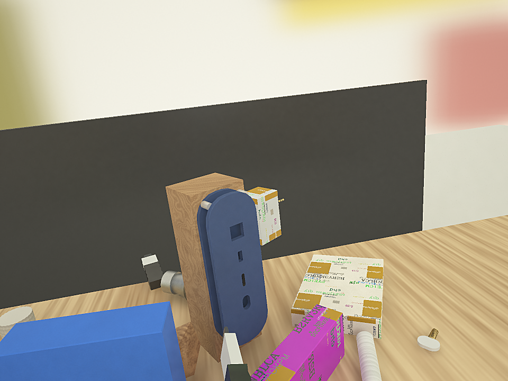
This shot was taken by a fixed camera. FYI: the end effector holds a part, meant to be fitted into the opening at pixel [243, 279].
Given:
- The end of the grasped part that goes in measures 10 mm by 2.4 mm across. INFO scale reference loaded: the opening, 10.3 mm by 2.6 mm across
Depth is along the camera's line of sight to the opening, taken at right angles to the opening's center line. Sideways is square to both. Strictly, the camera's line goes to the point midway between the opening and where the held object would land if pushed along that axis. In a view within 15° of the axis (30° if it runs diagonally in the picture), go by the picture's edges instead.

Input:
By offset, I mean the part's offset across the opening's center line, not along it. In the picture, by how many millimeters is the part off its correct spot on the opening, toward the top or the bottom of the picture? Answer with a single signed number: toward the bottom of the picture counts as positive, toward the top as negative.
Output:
+35 mm
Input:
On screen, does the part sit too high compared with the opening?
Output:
No
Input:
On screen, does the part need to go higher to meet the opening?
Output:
Yes
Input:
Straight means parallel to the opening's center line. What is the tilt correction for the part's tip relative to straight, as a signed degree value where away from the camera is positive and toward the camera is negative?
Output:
-16°
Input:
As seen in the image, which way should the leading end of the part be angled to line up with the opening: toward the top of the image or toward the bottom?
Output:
bottom
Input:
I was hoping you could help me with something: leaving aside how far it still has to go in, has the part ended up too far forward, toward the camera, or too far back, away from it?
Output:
forward
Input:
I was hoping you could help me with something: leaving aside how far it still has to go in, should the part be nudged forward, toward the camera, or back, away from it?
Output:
back
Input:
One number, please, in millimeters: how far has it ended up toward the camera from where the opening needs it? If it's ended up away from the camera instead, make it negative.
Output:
+13 mm
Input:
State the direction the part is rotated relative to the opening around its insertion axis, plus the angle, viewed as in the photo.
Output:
clockwise, 16°
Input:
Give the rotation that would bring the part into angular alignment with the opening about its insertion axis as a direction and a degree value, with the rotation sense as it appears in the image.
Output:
anticlockwise 16 deg
